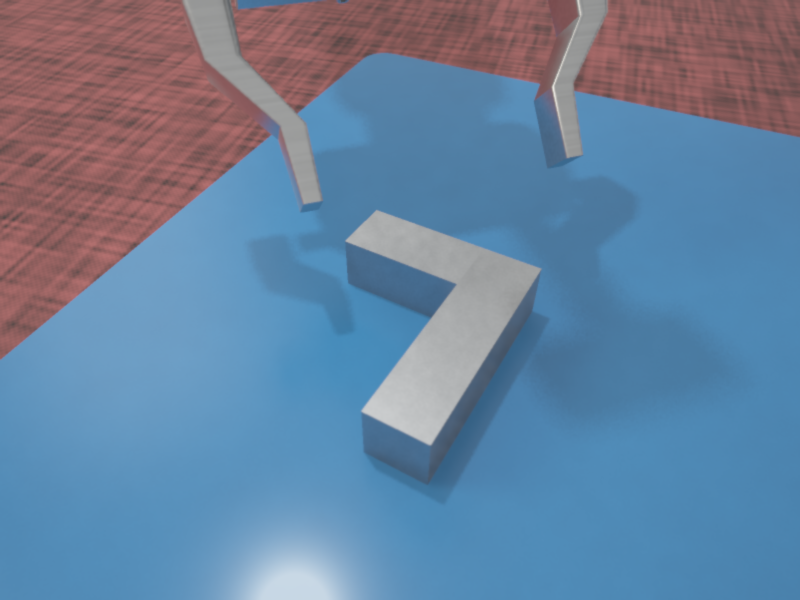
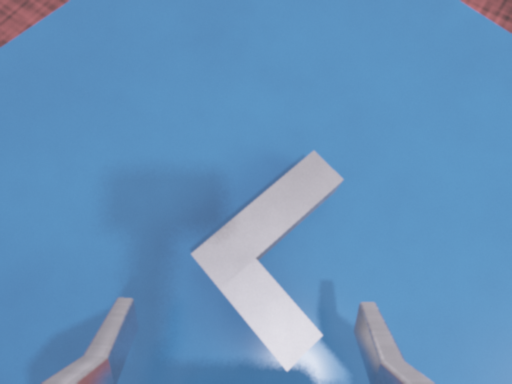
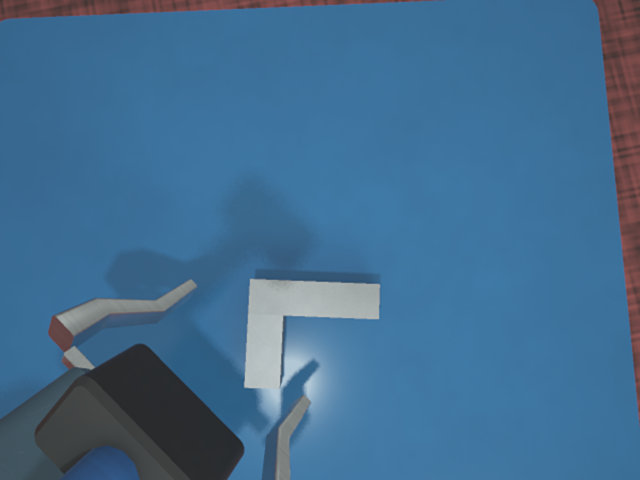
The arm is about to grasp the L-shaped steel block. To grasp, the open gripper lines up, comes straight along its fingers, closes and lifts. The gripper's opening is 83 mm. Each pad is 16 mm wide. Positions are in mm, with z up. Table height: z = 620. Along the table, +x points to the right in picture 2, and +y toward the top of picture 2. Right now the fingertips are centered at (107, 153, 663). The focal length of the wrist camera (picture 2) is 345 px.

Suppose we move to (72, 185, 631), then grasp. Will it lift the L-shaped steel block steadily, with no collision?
No
